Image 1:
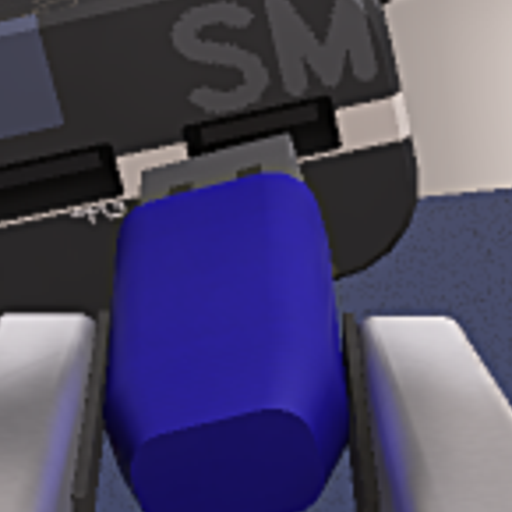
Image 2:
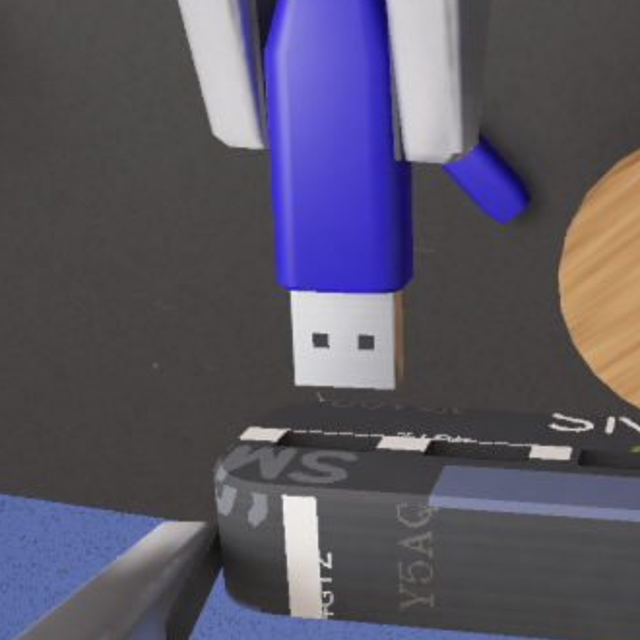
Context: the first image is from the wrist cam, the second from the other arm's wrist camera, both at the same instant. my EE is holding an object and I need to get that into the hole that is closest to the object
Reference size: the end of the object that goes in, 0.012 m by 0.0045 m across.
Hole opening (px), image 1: (261, 137)
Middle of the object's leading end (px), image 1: (222, 176)
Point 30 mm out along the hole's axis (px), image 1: (274, 308)
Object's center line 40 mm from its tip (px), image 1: (227, 447)
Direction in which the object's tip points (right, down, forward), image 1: [0.01, -0.40, 0.92]
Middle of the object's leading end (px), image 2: (349, 382)
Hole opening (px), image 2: (328, 441)
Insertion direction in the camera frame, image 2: [0.01, 0.94, 0.35]
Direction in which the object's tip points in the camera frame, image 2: [0.00, 0.94, 0.34]
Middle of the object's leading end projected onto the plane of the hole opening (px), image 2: (352, 445)
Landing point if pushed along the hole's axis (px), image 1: (220, 136)
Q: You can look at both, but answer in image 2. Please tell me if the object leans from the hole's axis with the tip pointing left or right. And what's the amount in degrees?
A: Left, 1 degree
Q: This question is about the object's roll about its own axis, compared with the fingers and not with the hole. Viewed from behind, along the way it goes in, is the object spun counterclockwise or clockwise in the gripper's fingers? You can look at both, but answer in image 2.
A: counterclockwise
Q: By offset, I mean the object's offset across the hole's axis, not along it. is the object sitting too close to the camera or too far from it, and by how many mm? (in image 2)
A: too close to the camera, 1.8 mm
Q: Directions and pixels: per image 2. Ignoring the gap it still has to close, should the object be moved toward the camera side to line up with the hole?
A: No
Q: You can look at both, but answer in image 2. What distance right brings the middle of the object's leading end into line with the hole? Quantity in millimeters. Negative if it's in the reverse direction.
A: -2.8
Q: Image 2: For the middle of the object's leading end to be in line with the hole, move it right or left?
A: Left
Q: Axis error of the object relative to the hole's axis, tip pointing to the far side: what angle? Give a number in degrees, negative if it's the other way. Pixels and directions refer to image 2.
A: 0
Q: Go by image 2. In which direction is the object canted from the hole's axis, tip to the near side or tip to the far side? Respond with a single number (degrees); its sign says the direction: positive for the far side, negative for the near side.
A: 0
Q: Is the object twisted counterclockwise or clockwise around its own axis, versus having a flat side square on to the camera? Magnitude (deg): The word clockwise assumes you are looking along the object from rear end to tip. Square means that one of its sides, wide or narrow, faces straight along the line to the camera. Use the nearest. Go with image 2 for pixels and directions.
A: Clockwise, 14 degrees
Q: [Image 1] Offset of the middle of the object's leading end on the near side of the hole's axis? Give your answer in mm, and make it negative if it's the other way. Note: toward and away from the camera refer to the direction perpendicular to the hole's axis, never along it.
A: 0.3
